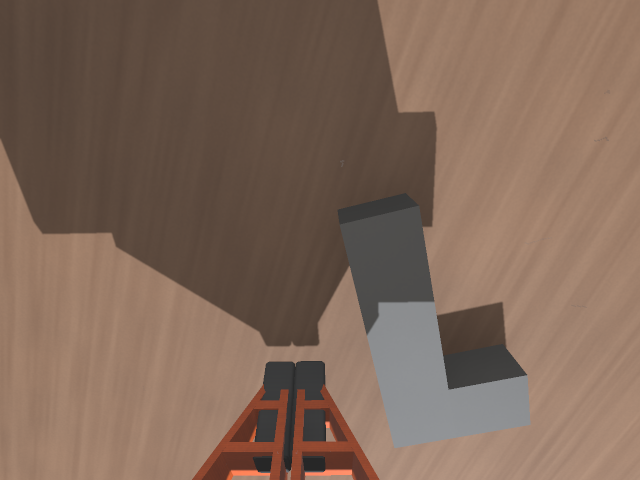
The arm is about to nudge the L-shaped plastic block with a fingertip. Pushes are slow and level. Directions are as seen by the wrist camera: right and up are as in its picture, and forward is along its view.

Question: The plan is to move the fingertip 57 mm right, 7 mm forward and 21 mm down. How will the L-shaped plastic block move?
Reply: It slides, and turns counterclockwise by about 30° (seen from above).
